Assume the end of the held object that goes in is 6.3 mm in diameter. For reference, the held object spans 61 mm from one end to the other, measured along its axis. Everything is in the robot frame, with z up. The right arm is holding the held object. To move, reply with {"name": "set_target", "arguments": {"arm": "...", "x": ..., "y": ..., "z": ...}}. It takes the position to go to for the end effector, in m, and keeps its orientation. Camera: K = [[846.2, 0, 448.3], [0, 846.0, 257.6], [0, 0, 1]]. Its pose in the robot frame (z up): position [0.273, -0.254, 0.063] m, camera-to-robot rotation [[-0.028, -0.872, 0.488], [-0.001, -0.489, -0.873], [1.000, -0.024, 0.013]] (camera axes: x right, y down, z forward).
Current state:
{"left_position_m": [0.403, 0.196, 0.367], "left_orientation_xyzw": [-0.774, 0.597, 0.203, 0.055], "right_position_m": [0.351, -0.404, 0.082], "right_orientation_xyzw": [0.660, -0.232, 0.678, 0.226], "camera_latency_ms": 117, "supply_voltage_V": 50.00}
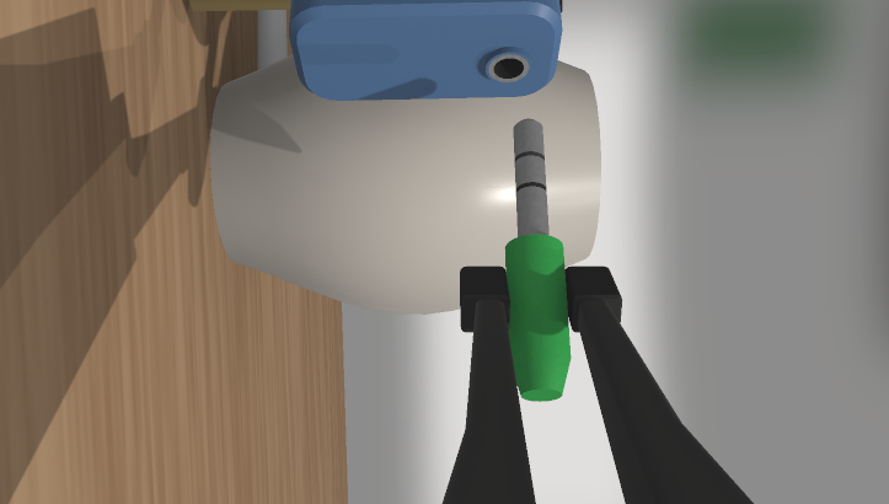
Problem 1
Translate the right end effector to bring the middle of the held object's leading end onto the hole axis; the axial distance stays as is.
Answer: {"name": "set_target", "arguments": {"arm": "right", "x": 0.351, "y": -0.406, "z": 0.079}}

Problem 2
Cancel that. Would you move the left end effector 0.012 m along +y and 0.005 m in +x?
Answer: {"name": "set_target", "arguments": {"arm": "left", "x": 0.408, "y": 0.208, "z": 0.367}}
